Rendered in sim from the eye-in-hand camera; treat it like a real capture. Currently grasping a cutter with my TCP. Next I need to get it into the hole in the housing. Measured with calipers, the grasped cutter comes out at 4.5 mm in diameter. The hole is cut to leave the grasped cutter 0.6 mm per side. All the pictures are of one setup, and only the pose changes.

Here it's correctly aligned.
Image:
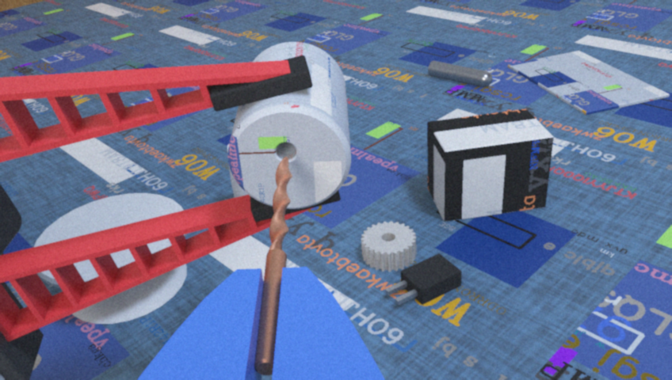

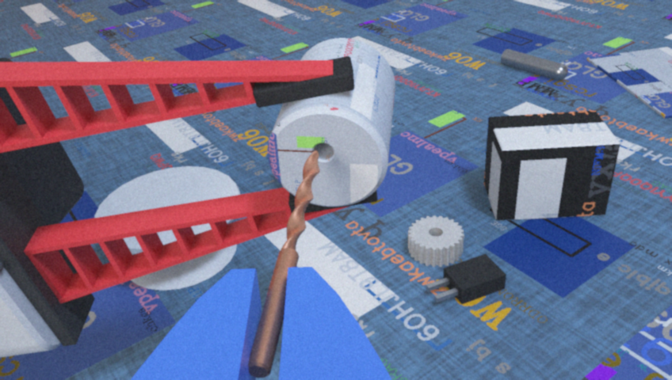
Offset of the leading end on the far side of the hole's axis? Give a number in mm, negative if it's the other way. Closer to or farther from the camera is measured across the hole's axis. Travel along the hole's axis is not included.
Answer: -3.3

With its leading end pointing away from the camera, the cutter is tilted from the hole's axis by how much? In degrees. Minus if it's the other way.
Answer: 0

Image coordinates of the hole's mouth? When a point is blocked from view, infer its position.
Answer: [323, 152]

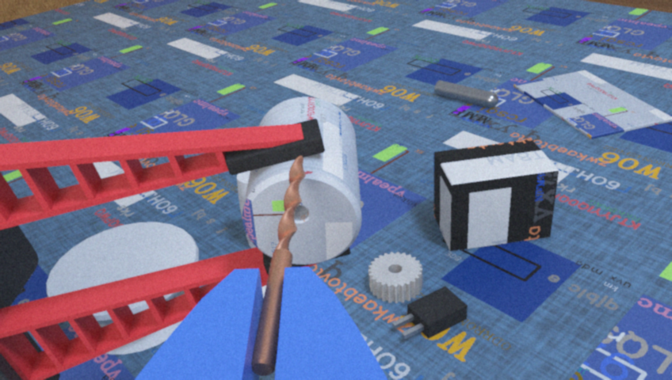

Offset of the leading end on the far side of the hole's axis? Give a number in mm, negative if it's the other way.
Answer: -17.8

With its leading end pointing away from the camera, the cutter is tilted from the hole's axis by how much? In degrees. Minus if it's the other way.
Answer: 0

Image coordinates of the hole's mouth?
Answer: [298, 214]

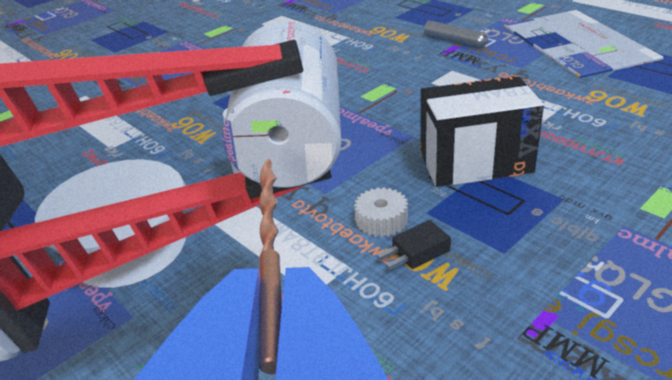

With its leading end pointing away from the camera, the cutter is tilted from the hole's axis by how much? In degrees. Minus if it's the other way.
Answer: +6

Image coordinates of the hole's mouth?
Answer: [278, 135]

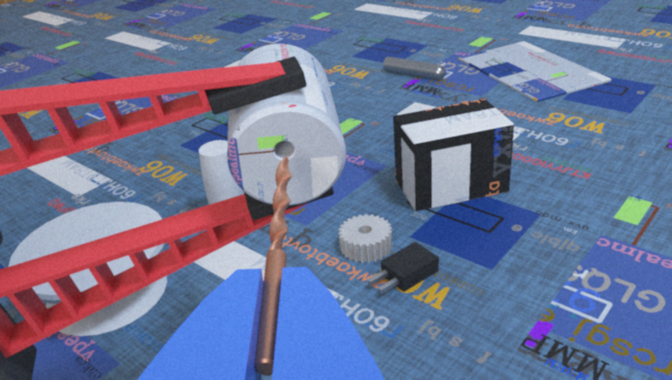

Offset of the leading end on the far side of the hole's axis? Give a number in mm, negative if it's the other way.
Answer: -2.9

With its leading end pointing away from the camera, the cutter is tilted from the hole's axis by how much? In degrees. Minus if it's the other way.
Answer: 0

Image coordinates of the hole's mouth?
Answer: [284, 150]

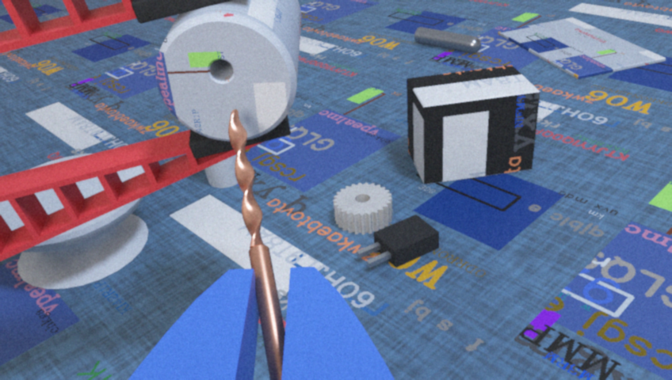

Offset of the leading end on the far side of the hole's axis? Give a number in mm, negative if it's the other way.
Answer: +7.9

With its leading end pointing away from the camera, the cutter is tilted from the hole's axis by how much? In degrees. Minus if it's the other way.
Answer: -17

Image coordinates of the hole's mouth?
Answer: [221, 71]

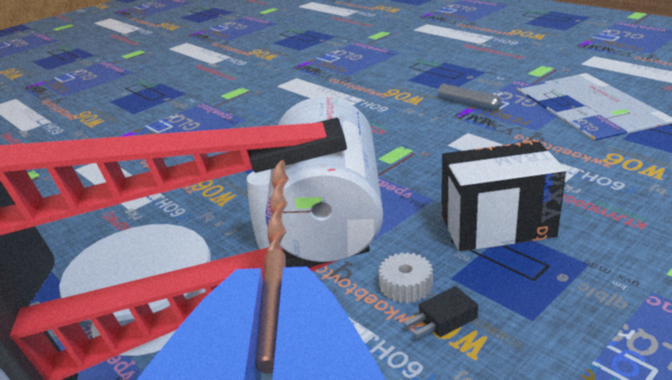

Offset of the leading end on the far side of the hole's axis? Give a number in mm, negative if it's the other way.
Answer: -16.3

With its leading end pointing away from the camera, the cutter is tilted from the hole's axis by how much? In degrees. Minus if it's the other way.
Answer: +1

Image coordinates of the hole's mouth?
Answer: [321, 211]

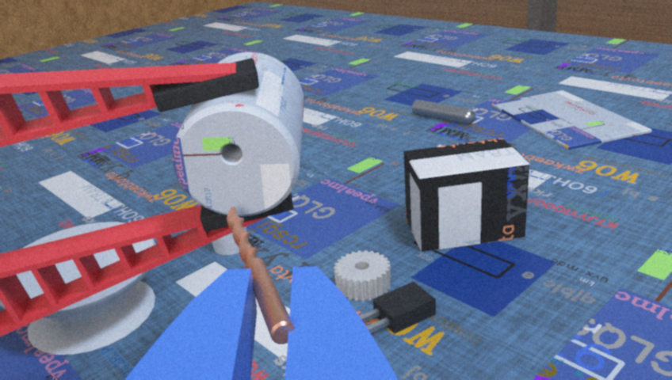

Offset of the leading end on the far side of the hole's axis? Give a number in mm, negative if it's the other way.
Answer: +16.0

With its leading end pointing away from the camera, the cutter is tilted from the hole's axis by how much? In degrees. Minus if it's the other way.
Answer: +17

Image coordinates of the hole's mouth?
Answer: [231, 154]
